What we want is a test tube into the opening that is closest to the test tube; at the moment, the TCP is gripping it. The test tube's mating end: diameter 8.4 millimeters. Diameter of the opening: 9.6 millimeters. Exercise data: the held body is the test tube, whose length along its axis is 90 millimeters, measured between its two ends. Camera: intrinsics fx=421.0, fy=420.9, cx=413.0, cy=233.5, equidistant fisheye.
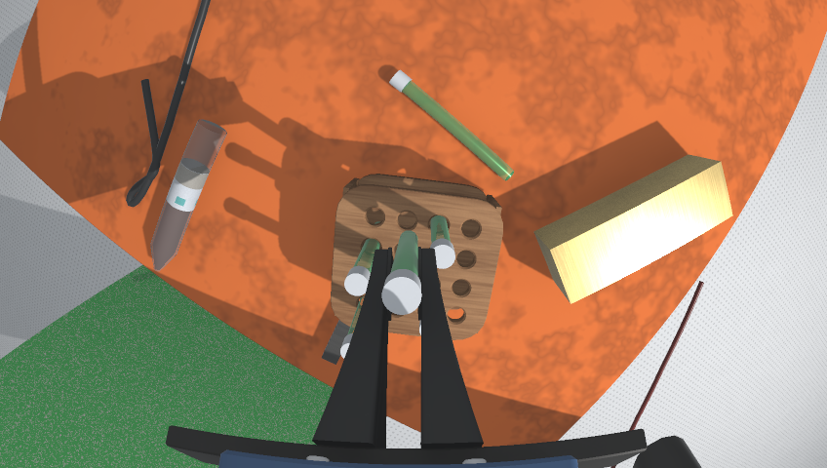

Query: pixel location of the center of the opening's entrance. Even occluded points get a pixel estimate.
(406, 220)
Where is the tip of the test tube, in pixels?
(408, 239)
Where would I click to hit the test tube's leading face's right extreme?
(416, 239)
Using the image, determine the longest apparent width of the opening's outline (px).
19 px
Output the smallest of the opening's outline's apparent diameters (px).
18 px
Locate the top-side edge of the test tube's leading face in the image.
(408, 231)
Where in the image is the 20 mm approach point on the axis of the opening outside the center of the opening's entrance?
(404, 231)
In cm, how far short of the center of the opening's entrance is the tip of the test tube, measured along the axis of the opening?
Hard to tell when looking along the axis: roughly 1.4 to 3.6 cm. A look from the side would settle it.
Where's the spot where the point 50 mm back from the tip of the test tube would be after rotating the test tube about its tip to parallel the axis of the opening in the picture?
(403, 279)
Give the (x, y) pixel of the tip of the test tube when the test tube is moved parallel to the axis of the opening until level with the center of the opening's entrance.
(410, 227)
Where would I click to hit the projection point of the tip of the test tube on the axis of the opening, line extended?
(404, 232)
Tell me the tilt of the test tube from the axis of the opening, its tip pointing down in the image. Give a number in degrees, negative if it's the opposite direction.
7.3
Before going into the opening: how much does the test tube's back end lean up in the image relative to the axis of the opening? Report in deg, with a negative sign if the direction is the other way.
7.3
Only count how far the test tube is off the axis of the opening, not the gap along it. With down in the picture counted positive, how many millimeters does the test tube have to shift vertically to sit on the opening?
-3 mm
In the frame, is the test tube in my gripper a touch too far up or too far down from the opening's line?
down
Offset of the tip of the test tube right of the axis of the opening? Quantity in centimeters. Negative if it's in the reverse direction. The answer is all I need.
0.2
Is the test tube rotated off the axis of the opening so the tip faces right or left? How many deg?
Left, 1.1°
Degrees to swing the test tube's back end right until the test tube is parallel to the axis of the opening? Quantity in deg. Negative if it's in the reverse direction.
-1.1
